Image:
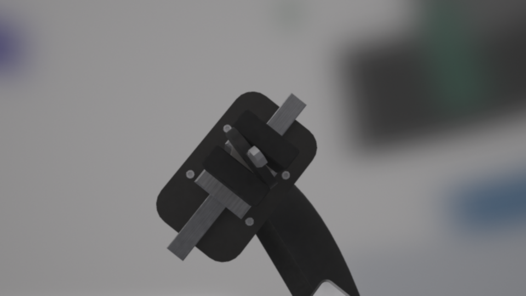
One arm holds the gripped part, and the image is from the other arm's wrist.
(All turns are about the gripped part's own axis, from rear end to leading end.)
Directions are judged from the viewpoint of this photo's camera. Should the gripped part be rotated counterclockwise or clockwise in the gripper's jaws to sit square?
counterclockwise

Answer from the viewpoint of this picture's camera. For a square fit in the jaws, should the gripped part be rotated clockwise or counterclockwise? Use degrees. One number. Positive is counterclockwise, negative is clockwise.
13

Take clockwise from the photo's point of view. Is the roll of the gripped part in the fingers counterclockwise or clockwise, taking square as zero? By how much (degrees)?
clockwise, 13°
